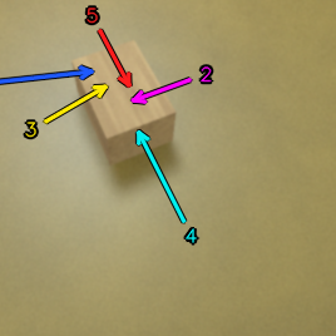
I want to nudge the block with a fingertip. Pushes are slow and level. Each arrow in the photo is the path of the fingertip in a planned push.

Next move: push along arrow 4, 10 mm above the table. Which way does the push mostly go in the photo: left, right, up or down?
up

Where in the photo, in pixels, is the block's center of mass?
(122, 100)

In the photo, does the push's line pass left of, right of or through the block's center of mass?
Through it

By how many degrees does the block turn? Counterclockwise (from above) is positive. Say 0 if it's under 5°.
0
